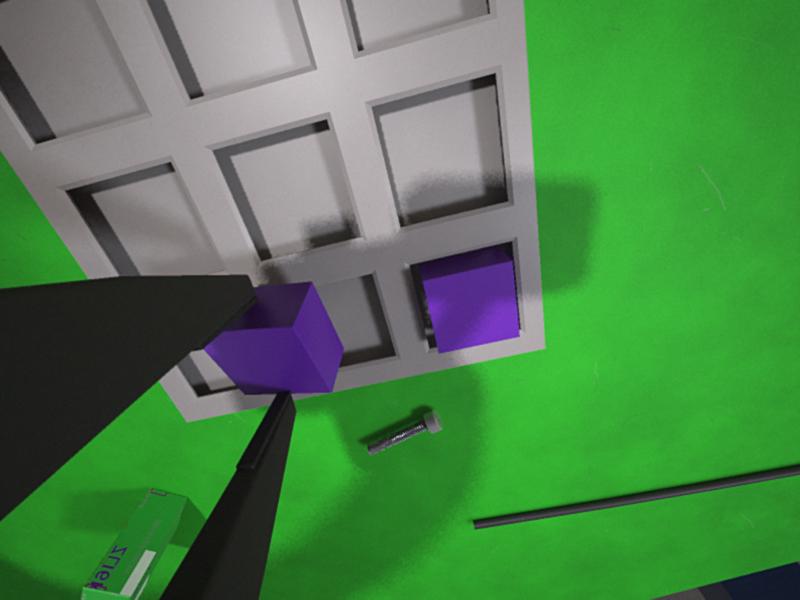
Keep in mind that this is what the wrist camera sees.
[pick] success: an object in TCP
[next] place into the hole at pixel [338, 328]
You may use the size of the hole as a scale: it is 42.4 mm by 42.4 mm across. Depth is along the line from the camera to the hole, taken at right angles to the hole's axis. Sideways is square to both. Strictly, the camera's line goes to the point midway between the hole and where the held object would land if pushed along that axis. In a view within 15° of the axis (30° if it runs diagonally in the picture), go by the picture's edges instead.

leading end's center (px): (286, 320)
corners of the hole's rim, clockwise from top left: (275, 296), (372, 274), (396, 357), (309, 375)
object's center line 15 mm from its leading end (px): (271, 352)
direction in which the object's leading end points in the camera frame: [0.09, -0.68, 0.72]
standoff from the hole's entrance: 19.0 mm
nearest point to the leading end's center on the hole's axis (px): (331, 352)
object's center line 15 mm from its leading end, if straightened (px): (273, 342)
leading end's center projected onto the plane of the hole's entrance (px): (298, 298)

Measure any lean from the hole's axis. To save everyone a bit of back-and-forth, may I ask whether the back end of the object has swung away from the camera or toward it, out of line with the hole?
Away

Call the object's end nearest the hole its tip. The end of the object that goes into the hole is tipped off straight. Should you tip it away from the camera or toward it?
away

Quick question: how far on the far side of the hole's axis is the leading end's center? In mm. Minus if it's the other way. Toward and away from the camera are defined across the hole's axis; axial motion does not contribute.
-6.5

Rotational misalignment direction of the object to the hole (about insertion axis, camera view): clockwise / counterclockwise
clockwise

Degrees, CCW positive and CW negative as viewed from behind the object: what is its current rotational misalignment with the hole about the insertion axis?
-3°
